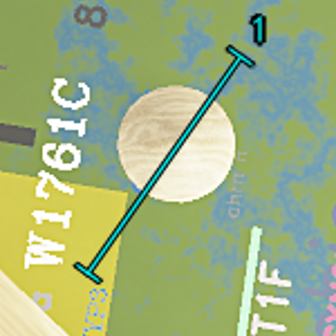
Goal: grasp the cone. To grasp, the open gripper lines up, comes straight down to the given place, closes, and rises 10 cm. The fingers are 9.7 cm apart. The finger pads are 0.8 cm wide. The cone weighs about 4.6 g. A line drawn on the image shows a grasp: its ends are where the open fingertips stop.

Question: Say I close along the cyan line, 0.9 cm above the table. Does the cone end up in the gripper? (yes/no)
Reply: no
